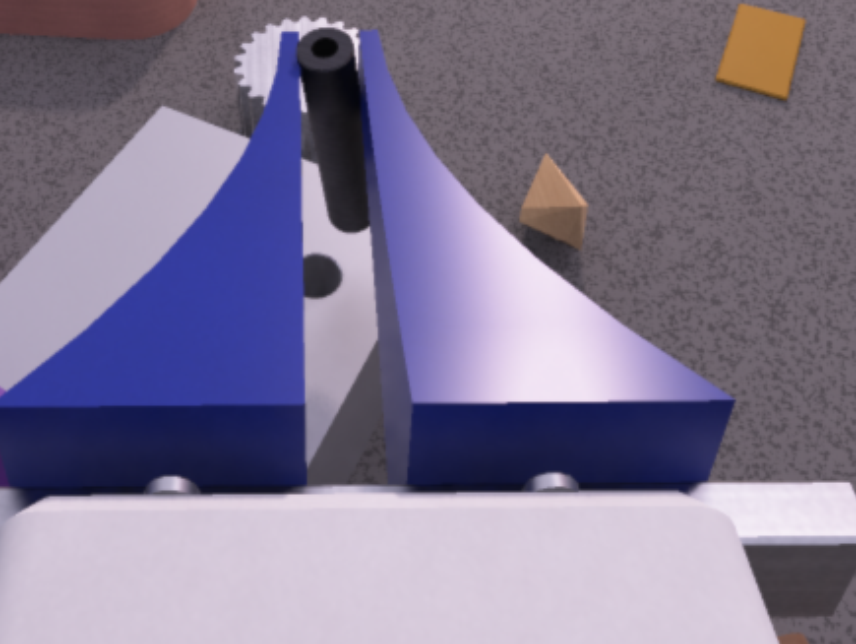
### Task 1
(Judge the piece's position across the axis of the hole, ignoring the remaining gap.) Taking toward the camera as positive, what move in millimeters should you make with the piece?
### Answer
3 mm

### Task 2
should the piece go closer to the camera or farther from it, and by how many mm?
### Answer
closer to the camera, 3 mm

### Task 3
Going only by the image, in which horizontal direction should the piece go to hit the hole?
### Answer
Leftward

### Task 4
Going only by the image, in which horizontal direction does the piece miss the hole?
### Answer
Rightward

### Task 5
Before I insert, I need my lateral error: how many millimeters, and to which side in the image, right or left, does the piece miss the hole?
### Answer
8 mm, right

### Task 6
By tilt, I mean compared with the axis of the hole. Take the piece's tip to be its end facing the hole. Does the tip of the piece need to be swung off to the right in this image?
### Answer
No.

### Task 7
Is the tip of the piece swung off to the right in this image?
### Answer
Yes.

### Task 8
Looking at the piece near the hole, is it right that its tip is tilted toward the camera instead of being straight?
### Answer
No
